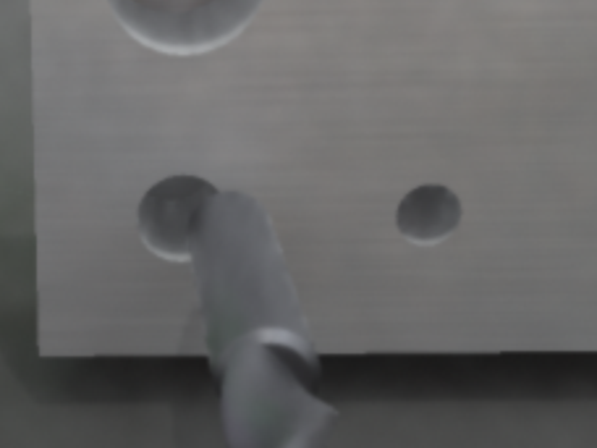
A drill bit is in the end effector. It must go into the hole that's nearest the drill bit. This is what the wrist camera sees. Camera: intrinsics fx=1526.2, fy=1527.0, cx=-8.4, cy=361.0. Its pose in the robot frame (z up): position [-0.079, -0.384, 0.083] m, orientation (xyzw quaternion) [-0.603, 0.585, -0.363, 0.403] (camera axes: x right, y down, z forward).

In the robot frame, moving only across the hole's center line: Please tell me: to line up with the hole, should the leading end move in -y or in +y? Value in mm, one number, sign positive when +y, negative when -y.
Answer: +5.0
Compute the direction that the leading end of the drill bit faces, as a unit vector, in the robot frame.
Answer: [1.00, 0.00, 0.00]
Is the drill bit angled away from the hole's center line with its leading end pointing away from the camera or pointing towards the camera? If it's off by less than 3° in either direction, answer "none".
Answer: none
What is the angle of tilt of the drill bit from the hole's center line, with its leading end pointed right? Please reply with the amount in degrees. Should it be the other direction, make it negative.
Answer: 0.0
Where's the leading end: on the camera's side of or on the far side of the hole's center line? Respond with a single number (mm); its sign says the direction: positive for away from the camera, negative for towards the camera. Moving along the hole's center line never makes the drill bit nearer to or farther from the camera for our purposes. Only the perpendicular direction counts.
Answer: +1.4
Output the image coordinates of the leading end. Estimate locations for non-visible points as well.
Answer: [228, 229]
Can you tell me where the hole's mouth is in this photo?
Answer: [182, 218]
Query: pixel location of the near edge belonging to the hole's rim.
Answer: [172, 176]
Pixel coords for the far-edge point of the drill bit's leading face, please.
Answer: [235, 259]
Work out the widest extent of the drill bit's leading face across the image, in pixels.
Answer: 68 px
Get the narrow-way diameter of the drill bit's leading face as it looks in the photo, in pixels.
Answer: 63 px
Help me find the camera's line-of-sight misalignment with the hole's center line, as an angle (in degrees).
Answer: 19.4°
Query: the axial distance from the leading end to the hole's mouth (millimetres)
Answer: 3.0 mm
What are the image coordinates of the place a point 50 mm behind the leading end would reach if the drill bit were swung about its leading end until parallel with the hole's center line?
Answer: [280, 427]
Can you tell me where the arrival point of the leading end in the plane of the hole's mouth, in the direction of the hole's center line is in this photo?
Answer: [226, 220]
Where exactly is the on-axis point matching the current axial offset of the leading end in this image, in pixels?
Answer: [183, 227]
